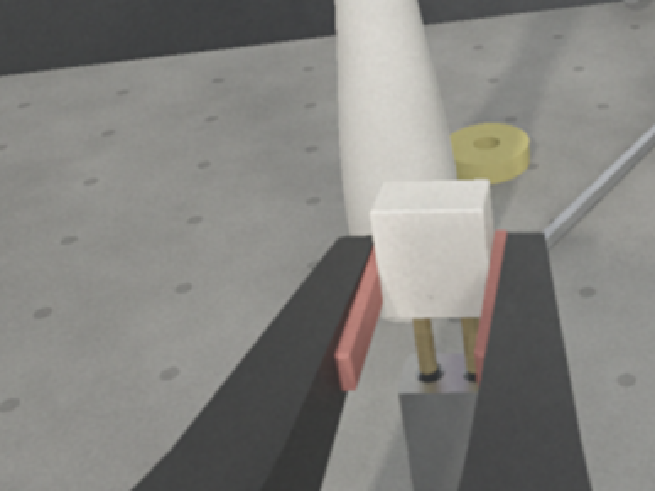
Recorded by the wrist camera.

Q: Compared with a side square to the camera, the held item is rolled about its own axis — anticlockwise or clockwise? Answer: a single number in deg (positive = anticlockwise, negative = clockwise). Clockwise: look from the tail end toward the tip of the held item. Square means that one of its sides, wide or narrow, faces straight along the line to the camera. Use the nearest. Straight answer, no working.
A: -12.3
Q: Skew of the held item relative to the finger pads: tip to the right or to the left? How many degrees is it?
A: Right, 0.1 degrees
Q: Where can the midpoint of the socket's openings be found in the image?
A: (453, 372)
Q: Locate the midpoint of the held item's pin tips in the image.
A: (451, 366)
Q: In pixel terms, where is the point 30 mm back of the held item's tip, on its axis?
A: (433, 218)
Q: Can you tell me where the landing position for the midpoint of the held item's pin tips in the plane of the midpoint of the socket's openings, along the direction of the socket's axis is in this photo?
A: (452, 372)
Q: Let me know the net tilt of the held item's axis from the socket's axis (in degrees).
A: 0.4 degrees
